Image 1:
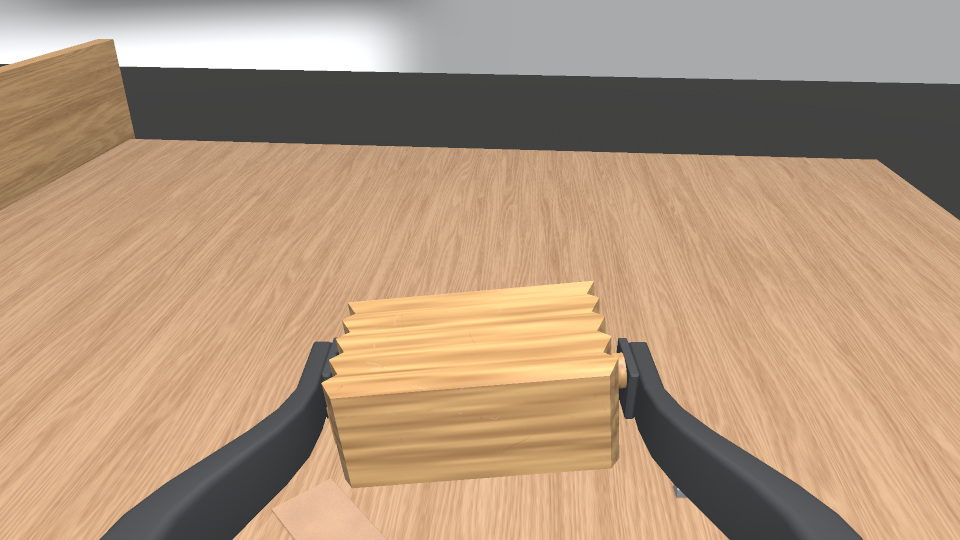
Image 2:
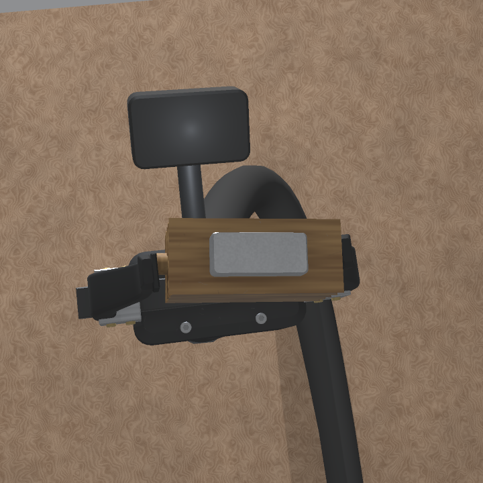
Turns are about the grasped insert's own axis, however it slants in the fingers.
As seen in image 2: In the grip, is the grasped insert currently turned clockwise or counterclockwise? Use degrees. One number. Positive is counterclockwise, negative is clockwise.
-6

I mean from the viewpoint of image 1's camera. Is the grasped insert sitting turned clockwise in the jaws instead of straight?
no

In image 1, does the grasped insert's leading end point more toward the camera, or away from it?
away
